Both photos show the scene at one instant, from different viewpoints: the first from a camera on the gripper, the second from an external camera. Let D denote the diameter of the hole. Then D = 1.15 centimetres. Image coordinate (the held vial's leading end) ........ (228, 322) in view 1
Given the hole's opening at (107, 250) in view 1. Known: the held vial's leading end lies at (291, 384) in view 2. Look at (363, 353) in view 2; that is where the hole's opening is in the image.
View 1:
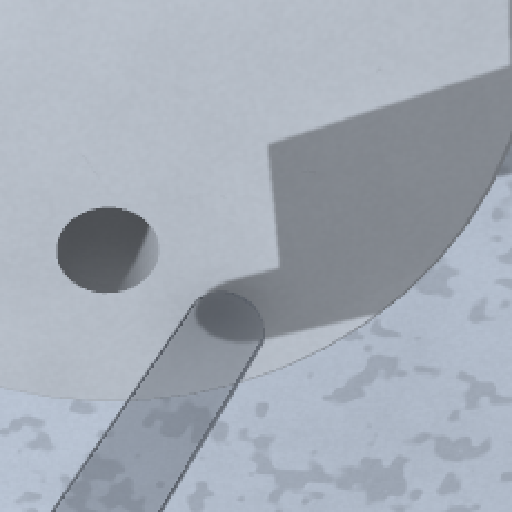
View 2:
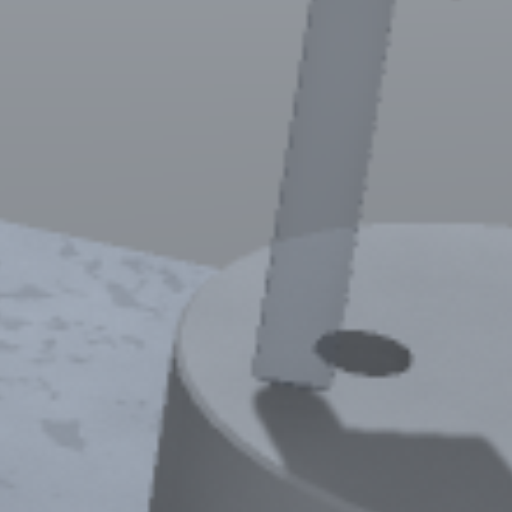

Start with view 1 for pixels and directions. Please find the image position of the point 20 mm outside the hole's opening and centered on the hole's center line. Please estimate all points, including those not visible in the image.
(111, 357)
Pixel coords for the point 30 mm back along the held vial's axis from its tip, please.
(129, 478)
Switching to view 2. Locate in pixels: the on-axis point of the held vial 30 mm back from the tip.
(334, 115)
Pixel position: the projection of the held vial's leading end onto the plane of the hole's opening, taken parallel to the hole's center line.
(289, 398)
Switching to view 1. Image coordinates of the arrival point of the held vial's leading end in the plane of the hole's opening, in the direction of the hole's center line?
(227, 313)
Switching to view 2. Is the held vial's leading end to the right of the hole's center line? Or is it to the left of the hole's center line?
left
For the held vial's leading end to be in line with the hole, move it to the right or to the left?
right
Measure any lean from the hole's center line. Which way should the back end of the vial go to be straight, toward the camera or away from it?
Toward the camera, by 24°.
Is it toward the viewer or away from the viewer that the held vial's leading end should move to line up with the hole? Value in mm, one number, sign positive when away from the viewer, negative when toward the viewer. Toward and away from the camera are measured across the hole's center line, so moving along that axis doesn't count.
14.3
